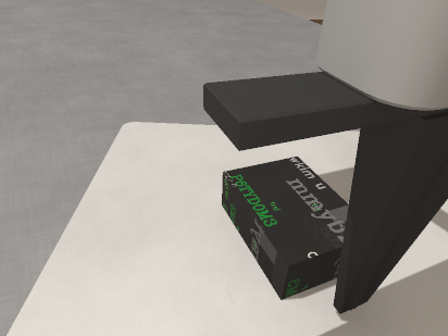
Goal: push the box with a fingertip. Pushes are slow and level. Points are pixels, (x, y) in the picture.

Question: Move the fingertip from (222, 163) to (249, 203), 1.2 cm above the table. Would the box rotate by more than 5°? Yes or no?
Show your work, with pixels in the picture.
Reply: In the picture, it goes mostly down.
The center of mass is at (290, 217).
The push's line passes left of the center of mass.
Pushing down, left of the center of mass, turns it counterclockwise.
Answer: Yes
